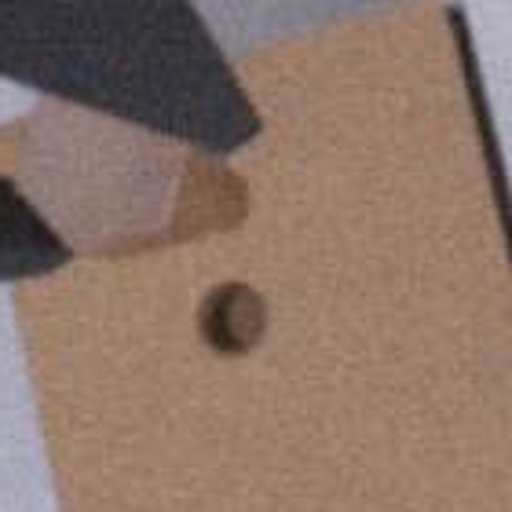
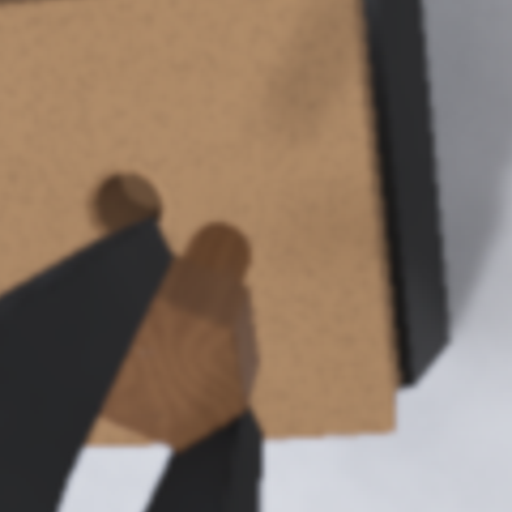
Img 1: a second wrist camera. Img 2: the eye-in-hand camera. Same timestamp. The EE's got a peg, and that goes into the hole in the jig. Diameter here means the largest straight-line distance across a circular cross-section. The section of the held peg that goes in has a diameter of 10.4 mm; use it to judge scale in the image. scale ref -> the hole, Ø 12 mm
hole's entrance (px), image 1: [227, 316]
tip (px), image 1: [218, 200]
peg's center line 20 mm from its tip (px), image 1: [174, 186]
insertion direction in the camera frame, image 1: [0.18, 0.02, 0.98]
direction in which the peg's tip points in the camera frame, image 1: [0.17, 0.02, 0.99]
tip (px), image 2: [219, 253]
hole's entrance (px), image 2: [127, 208]
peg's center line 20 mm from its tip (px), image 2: [198, 299]
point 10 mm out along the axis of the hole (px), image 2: [112, 226]
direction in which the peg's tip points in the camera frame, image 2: [0.01, -0.24, 0.97]
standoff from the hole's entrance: 10 mm
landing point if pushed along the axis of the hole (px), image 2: [229, 233]
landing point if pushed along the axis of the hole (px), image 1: [237, 206]
